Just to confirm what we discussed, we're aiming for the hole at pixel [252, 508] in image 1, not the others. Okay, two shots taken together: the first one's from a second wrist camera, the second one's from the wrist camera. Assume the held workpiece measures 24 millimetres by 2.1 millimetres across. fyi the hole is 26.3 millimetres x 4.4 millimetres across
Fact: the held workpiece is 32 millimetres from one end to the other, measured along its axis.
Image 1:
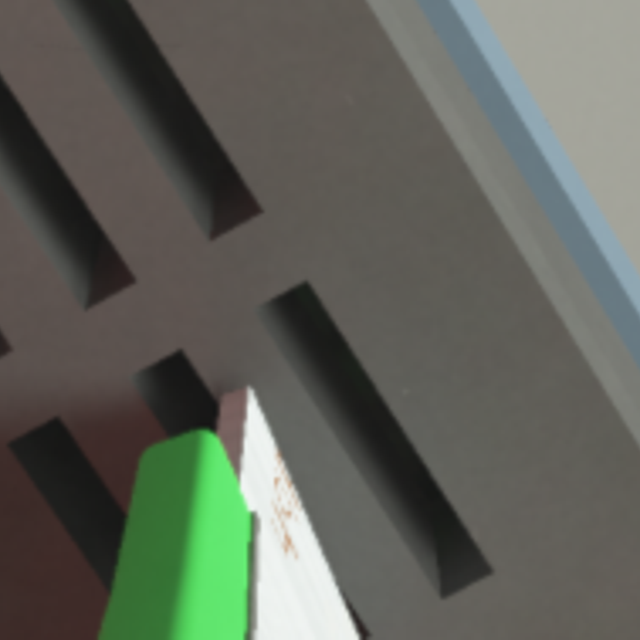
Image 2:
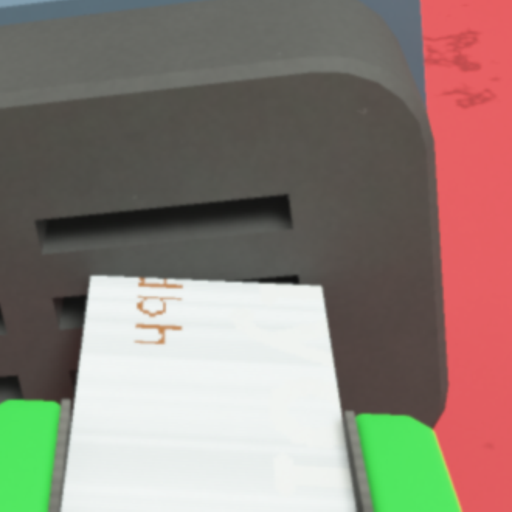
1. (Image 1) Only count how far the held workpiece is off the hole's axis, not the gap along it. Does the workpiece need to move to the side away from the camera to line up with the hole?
No
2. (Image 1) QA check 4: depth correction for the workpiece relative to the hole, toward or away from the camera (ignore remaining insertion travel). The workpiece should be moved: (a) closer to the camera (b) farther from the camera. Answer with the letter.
a
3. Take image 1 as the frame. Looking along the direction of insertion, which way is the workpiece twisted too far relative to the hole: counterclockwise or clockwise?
clockwise
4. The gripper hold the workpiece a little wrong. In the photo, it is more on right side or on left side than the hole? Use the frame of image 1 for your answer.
Right side
